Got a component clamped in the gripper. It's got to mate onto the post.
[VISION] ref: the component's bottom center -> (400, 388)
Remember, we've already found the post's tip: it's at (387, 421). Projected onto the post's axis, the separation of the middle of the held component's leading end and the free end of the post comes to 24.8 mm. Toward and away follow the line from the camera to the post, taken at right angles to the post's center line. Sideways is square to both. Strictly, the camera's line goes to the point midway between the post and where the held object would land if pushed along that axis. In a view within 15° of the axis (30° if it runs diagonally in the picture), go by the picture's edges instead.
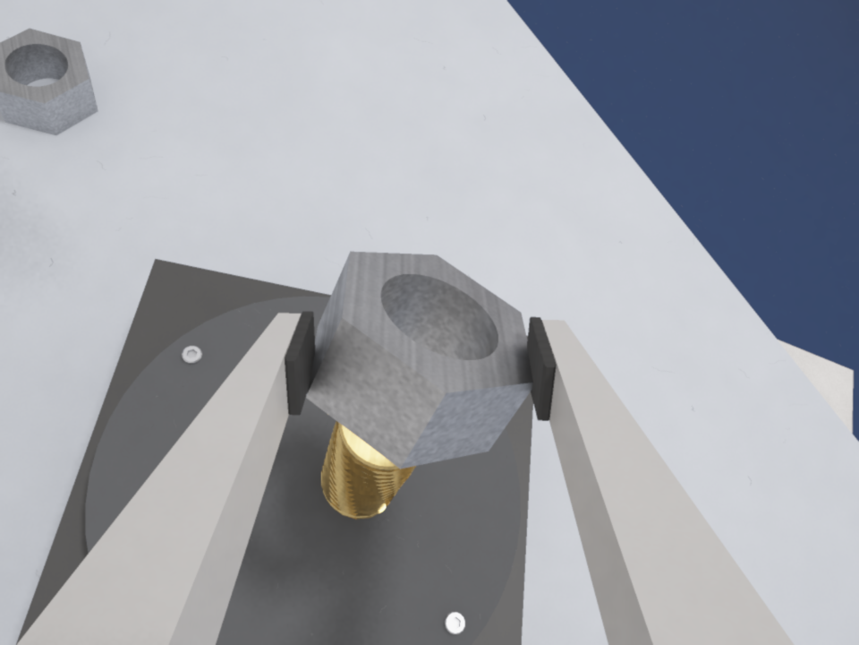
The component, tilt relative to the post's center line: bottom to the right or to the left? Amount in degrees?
left, 3 degrees

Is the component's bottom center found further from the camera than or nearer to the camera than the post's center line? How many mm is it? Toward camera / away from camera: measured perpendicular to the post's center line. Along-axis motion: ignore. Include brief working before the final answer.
Bottom at (400, 388), post at (387, 421)
Gap along the axis ≈ 24.8 mm
Pushed straight on, it lands at (382, 426)
Its miss has a component of 6.0 px nearer to the camera
Scale that way ≈ 3.97 px/mm
Offset = 6.0 / 3.97 = 1.5 mm
=> nearer, 1.5 mm

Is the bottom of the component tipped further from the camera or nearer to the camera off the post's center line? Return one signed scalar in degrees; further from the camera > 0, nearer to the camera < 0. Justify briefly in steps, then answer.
Bottom at (400, 388)
20 mm back along its center line: (440, 316)
If it were straight, that would be at (419, 348)
The difference has a component of 44.0 px further from the camera
At about 4.67 px/mm, that's 44.0 / 4.67 = 9.4 mm
Its tail end leans asin(9.4 / 20) = 28° that way, so its bottom points nearer to the camera
=> -28

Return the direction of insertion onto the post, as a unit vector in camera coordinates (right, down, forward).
[-0.21, 0.44, 0.87]

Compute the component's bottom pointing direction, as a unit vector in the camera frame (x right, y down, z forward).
[-0.40, 0.74, 0.54]
